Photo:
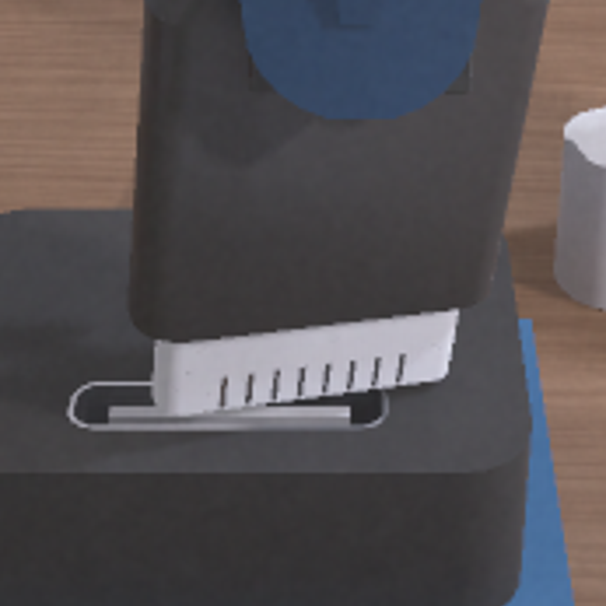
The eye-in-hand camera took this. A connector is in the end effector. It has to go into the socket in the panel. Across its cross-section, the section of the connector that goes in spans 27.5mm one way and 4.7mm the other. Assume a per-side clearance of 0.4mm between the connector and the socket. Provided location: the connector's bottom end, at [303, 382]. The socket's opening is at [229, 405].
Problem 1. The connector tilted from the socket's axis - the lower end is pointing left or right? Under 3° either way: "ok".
left
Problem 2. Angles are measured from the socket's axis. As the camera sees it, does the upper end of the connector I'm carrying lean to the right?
Yes
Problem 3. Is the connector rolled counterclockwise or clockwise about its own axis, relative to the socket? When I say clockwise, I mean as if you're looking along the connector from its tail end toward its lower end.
counterclockwise
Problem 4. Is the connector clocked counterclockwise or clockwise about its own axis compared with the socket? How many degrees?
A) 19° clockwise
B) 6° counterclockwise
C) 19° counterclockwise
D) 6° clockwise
C
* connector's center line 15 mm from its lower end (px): [320, 247]
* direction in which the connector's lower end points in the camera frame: [-0.12, 0.86, 0.50]
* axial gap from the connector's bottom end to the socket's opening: 2.7 mm
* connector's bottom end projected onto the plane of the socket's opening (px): [303, 404]
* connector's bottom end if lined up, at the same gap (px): [227, 382]
